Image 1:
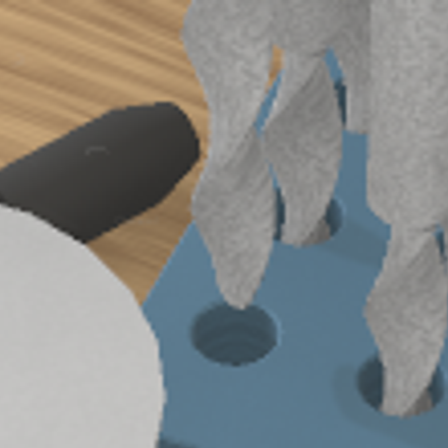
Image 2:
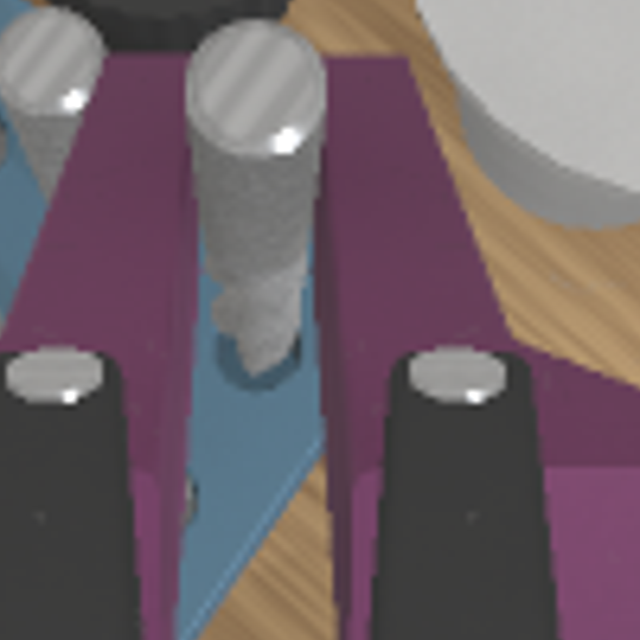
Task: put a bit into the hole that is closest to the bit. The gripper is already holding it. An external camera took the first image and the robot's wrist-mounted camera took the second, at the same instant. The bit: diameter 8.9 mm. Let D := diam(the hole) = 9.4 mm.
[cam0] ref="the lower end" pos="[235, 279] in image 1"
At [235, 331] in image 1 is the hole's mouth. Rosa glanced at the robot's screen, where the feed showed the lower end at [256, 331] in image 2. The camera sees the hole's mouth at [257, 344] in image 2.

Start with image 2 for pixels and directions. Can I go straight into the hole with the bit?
Yes. It's lined up and straight, so guide it straight in.
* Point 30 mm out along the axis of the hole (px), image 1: [229, 117]
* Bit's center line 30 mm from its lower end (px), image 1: [227, 55]
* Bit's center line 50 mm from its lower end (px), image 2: [256, 217]
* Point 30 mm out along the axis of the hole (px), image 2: [256, 287]
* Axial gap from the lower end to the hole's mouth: 7.8 mm
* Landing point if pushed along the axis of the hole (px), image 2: [256, 344]
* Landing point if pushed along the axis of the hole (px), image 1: [236, 331]
